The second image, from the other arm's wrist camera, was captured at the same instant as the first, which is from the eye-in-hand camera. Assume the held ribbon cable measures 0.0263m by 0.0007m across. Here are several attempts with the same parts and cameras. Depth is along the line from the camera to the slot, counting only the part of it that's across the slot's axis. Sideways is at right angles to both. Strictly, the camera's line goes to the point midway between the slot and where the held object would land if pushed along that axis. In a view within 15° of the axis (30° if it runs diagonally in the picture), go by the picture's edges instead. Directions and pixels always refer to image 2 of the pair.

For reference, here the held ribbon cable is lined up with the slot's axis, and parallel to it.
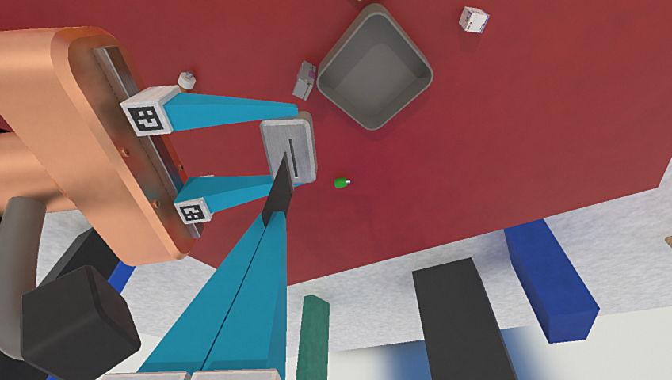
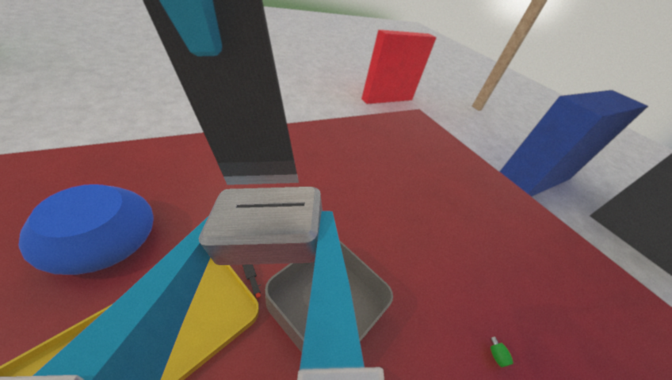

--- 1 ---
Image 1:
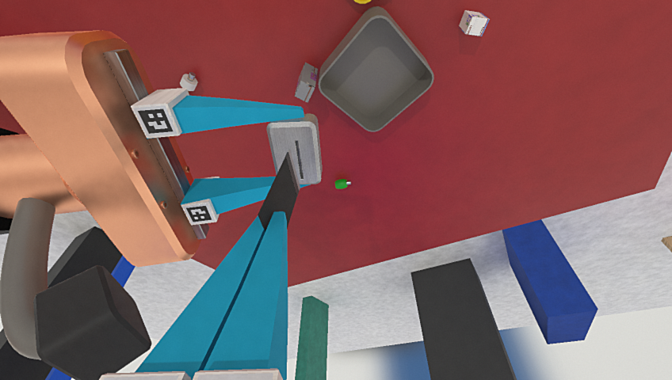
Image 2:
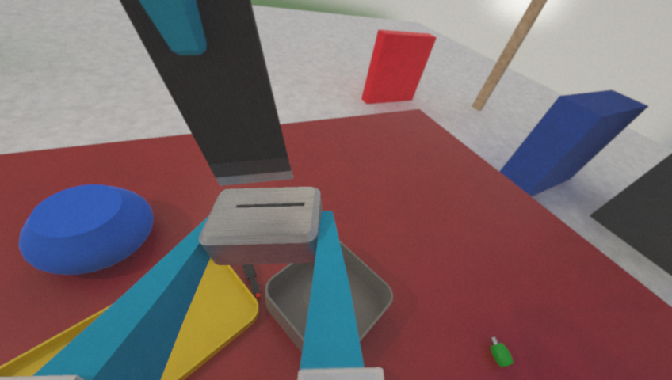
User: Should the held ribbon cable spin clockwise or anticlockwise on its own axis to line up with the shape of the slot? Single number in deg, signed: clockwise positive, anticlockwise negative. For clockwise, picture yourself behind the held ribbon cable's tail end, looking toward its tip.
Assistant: 5.1
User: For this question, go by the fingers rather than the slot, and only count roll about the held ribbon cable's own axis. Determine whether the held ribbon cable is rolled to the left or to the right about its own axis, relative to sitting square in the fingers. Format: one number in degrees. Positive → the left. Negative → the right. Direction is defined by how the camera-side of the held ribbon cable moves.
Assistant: -4.9
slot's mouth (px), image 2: [270, 204]
